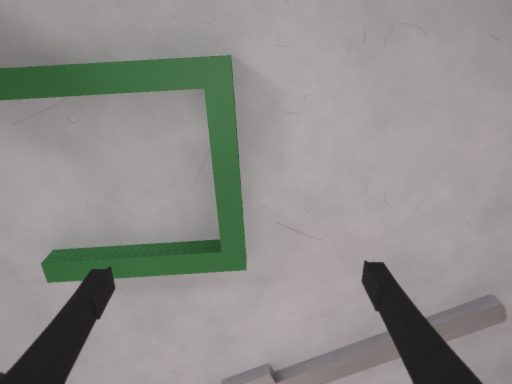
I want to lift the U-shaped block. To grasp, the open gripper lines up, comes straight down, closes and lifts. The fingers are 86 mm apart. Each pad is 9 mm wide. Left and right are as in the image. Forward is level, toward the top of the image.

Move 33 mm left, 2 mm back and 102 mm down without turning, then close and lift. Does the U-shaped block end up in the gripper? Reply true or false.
true

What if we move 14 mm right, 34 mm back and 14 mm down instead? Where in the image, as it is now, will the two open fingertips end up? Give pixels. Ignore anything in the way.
(171, 322) and (375, 316)

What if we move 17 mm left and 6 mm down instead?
(72, 268) and (312, 262)

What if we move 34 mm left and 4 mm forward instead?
(8, 270) and (264, 263)

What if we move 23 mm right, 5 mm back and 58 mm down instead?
(201, 214) and (371, 211)

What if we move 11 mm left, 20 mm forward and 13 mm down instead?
(85, 208) and (327, 203)

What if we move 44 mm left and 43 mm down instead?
(46, 220) and (237, 216)
